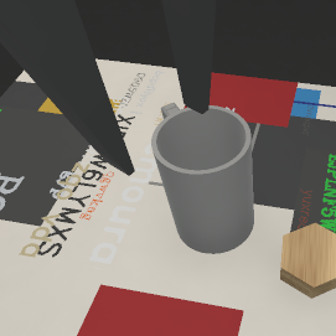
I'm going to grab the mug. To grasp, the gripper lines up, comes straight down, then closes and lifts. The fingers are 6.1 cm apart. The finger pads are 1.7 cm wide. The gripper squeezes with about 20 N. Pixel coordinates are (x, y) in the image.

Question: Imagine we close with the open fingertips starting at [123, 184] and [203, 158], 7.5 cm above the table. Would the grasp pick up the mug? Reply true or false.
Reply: true
